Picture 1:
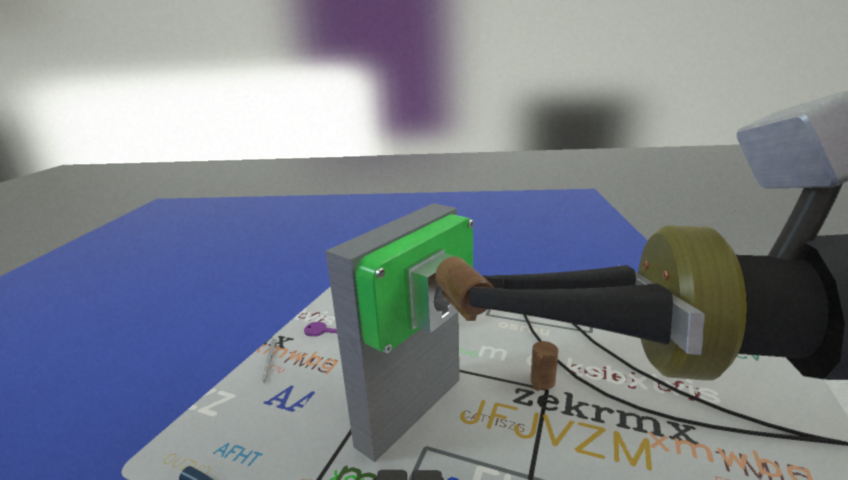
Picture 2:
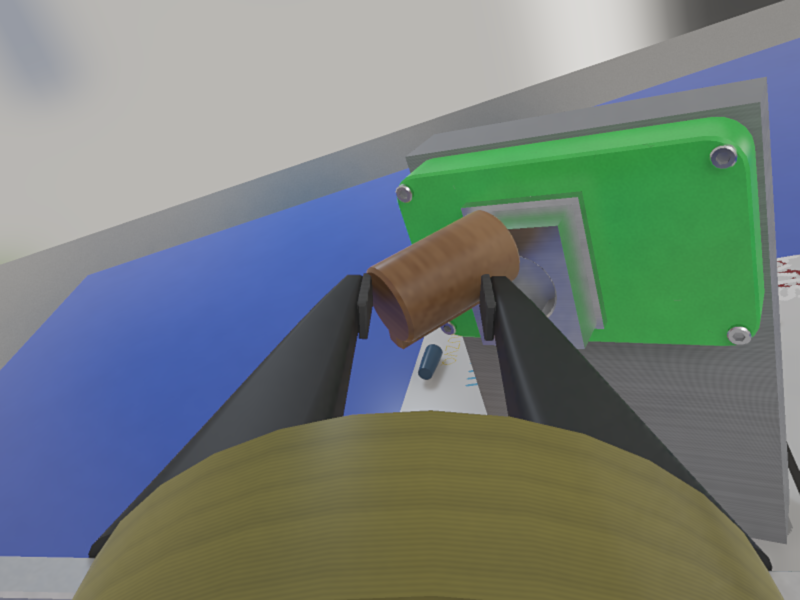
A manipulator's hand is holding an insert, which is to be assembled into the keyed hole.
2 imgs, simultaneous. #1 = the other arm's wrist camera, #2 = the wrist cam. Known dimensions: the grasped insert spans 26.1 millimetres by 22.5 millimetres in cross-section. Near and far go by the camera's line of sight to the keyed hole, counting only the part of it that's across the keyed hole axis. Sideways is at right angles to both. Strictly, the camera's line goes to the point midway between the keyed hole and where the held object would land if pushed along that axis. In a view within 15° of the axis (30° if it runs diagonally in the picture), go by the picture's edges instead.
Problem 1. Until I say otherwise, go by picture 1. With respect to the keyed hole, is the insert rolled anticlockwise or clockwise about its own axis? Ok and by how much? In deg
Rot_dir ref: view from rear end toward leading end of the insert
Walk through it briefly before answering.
Across its leading end, its midline runs from (445, 289) to (455, 254)
Matched to the keyed hole, that would run from (450, 288) to (450, 255)
So it's rolled about 17° clockwise
So: Clockwise, 17°
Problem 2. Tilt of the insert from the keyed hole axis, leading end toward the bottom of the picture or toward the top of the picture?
Up
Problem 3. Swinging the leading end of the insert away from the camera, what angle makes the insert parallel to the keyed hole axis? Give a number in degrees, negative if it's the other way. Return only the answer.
-24
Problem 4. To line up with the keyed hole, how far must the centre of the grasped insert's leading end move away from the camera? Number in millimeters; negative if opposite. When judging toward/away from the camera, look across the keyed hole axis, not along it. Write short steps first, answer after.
Picture 1: leading end at (450, 272), keyed hole at (445, 294)
Picture 2: leading end at (495, 244), keyed hole at (516, 290)
Let g be the gap along the axis, d the offset away from picture 1's camera, and s the offset downward in picture 1
s ≈ -15.1 mm
In picture 1 it looks -1.4 mm out along the axis: 0.85 g + 0.52 d + 0.02 s = -1.4
In picture 2 it looks -12.3 mm across the axis (right is positive): 0.99 d + 0.12 s = -12.3
Solving: g = 5.2 mm, d = -10.6 mm
So: 10.6
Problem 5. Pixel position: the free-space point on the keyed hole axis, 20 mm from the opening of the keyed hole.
(470, 303)
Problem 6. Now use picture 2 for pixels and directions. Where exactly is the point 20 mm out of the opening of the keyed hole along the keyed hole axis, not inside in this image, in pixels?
(491, 328)
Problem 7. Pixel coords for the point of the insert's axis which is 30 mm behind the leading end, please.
(409, 293)
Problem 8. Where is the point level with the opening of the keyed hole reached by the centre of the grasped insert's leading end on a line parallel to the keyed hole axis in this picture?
(502, 236)
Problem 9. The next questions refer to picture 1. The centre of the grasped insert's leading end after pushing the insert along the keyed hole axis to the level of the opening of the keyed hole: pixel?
(444, 270)
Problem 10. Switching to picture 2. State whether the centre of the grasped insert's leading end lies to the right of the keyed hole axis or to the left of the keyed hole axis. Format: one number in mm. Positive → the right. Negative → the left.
-13.0
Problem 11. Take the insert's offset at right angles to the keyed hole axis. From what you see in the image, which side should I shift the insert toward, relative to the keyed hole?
The right
